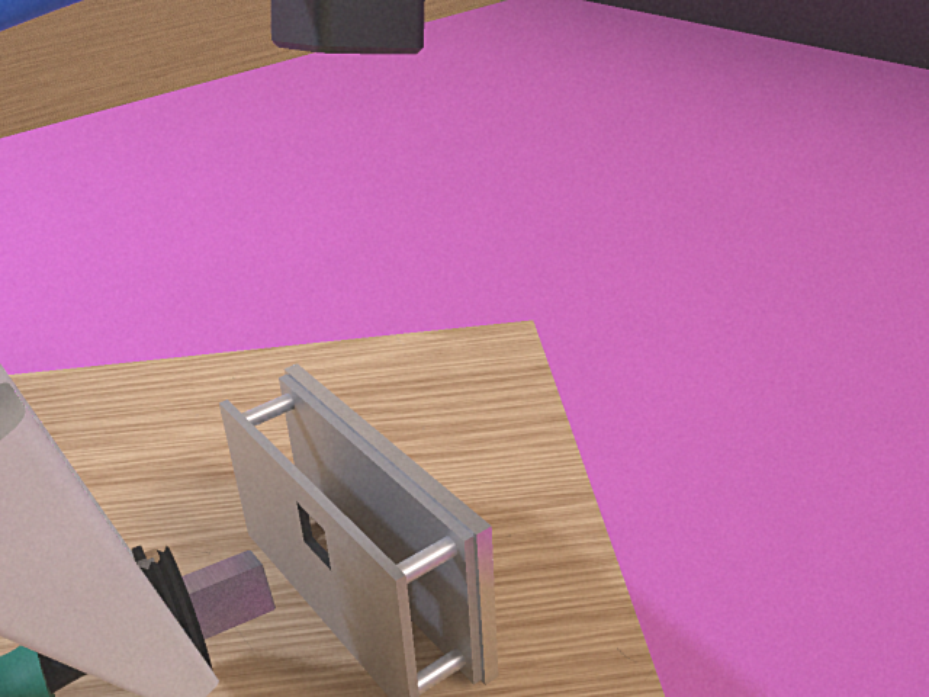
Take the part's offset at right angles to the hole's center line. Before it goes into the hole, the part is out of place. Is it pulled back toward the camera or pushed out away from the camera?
Pushed out

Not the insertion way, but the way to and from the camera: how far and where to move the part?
4 mm closer to the camera

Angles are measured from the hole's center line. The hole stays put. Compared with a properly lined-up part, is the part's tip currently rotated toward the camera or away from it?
The tip is rotated 6° toward the camera.

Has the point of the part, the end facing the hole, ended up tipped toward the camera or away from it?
Toward the camera

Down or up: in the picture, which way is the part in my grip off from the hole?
down

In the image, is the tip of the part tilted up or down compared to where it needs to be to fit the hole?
down
